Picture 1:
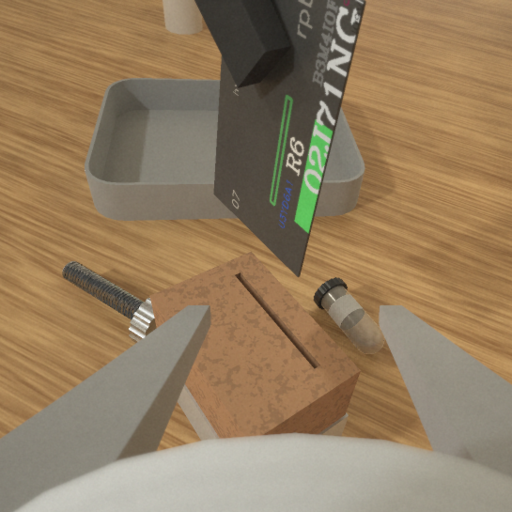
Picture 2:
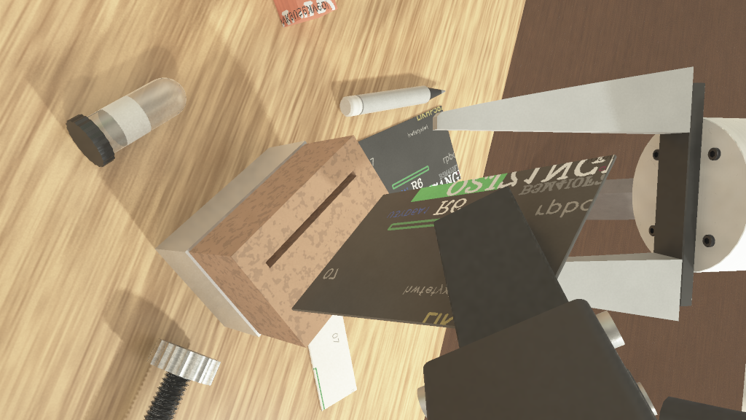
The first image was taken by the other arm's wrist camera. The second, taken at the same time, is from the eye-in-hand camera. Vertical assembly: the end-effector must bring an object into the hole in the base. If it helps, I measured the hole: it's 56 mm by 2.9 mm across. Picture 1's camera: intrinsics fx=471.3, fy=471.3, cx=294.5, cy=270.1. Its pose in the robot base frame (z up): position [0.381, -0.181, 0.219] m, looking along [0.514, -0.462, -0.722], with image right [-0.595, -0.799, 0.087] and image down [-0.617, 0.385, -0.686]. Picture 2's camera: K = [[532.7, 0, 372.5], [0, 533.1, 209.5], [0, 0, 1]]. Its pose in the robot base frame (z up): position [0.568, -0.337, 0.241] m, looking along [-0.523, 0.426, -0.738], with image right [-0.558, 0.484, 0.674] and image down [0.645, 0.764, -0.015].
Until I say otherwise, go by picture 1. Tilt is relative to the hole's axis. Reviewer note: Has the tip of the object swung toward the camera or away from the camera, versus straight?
The tip has swung 3° toward the camera.

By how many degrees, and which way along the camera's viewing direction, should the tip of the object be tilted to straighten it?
3° away from the camera

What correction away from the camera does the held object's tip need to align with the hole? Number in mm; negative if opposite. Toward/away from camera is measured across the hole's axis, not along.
-13

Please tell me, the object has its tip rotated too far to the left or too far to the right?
Too far to the left.

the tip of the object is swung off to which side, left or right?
left
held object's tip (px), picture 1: (253,232)
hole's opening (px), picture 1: (274,316)
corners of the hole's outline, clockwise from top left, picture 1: (234,275), (240,272), (320,365), (314,369)
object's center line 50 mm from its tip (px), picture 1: (270,104)
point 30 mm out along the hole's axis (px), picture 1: (279,265)
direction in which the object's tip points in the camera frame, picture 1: [-0.16, 0.72, 0.68]
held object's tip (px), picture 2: (341,248)
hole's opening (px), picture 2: (314,216)
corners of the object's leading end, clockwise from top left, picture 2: (380,197), (382,199), (295,307), (293,305)
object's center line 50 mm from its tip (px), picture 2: (451,241)
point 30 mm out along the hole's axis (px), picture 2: (364,215)
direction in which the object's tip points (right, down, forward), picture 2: [-0.63, 0.09, 0.77]
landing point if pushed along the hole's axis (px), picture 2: (287,244)
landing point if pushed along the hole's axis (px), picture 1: (251,290)

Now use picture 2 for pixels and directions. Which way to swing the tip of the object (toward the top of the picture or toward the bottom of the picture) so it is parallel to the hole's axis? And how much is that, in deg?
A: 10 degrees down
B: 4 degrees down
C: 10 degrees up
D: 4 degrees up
D

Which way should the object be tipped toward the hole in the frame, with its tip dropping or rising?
rising
